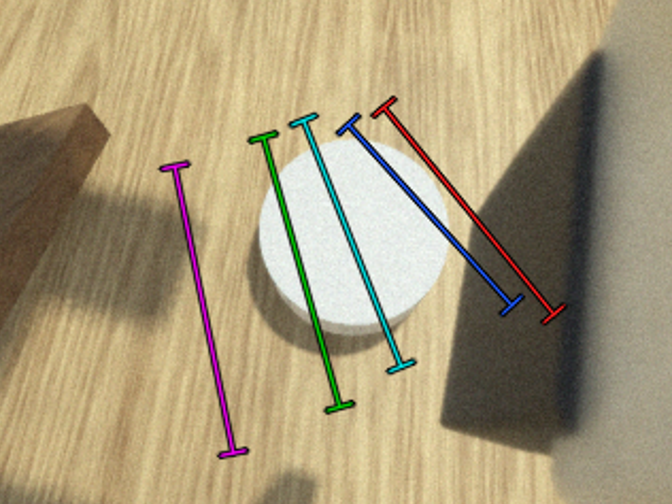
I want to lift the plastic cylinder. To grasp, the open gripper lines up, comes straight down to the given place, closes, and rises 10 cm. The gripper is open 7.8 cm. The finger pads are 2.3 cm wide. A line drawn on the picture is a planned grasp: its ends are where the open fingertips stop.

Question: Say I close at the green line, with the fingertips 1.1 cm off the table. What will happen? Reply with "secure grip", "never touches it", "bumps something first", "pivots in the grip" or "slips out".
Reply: secure grip
